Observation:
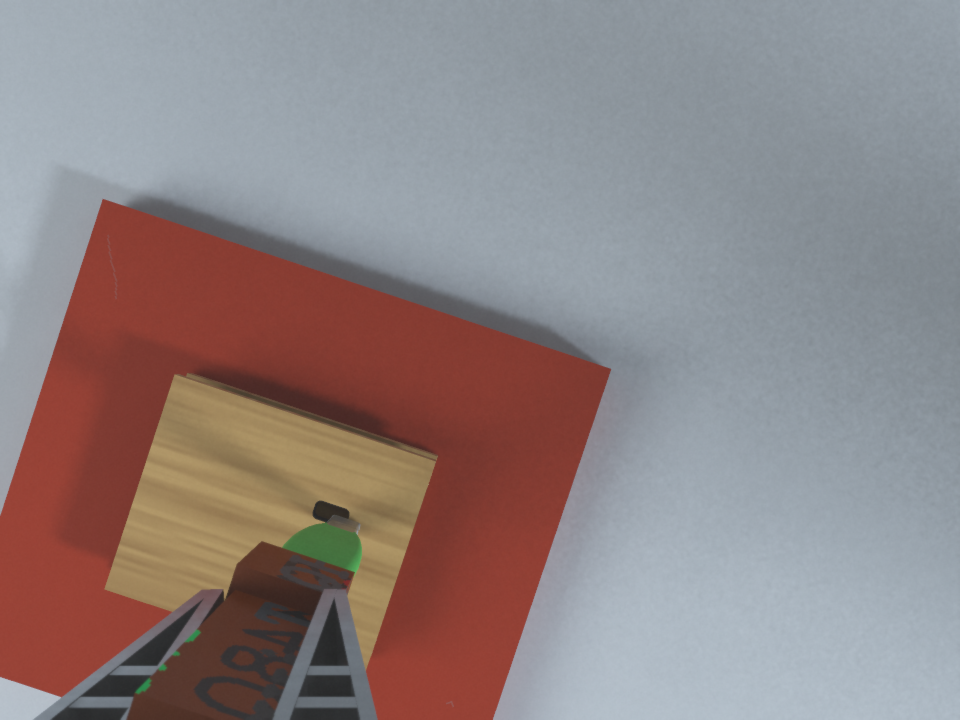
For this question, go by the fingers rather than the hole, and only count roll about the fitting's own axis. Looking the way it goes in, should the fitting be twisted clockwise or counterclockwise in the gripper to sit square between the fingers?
It should be twisted counterclockwise in the gripper.
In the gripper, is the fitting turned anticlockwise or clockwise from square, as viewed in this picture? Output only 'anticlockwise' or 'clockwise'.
clockwise
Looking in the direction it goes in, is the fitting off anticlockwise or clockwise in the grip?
clockwise
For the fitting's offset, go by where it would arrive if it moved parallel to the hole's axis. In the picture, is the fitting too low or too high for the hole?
It's too low in the picture.
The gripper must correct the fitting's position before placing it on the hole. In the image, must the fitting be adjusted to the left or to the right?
To the left
